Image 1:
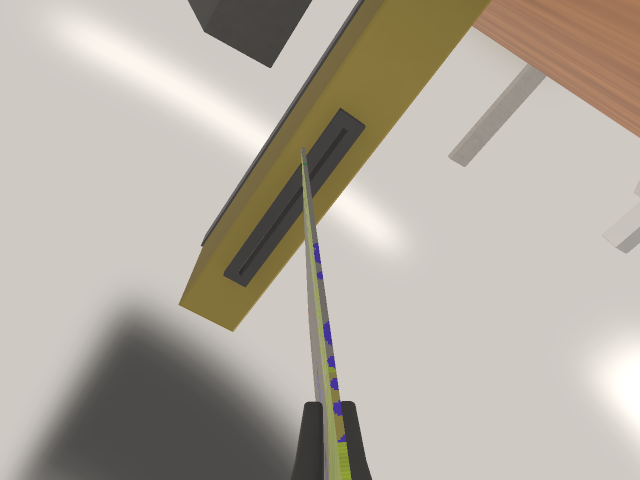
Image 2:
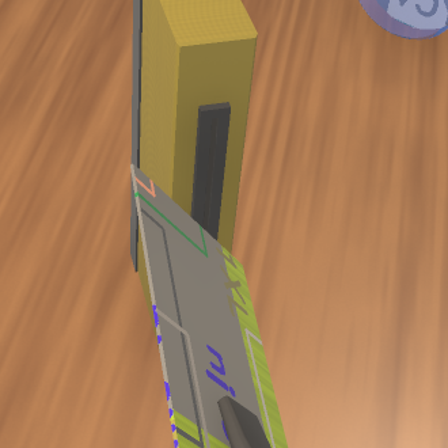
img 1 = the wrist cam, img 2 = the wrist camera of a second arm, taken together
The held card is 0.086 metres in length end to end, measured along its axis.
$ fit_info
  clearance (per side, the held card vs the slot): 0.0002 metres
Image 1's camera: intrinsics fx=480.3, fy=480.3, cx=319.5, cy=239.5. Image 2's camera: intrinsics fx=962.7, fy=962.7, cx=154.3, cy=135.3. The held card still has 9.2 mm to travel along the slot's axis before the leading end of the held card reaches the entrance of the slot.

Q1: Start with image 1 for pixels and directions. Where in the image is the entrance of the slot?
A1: (288,207)
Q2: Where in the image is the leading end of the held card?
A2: (306,242)
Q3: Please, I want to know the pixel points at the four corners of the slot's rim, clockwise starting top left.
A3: (341,130), (345,133), (243,273), (239,271)
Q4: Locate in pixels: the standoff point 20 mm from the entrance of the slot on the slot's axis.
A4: (283,244)
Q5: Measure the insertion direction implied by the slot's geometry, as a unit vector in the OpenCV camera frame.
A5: [0.01, -0.50, 0.86]
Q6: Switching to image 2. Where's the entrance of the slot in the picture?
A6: (208,193)
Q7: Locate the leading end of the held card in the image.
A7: (189,217)
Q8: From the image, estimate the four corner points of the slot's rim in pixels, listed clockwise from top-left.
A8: (212,122), (217,121), (205,255), (200,256)
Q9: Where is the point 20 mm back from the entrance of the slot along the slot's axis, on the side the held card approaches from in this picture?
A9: (228,248)
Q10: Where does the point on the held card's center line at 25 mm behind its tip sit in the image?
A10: (205,293)
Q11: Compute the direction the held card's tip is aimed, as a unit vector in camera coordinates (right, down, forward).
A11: [-0.13, -0.69, 0.72]
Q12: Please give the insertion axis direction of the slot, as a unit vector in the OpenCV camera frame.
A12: [-0.22, -0.66, 0.72]
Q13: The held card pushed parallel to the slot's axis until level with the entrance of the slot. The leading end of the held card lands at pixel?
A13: (181,193)
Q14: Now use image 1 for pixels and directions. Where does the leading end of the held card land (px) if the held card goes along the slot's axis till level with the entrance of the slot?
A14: (307,226)
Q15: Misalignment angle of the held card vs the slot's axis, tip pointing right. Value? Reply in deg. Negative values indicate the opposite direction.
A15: -5
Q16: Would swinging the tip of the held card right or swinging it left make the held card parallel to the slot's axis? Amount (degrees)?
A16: 5° right
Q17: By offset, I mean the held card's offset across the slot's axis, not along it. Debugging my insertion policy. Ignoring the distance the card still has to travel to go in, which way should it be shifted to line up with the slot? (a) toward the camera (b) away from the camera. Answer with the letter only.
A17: a
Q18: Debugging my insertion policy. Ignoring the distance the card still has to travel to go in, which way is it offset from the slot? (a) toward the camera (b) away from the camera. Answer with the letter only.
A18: b
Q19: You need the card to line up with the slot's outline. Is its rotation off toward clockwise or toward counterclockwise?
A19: It's off toward counterclockwise.
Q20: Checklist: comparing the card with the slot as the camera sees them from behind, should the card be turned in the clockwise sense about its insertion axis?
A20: Yes
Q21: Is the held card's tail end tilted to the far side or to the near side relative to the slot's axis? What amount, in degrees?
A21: 1° to the far side
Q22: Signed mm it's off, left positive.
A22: -6.0 mm
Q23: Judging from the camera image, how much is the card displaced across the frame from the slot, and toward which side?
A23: 6.0 mm toward the right
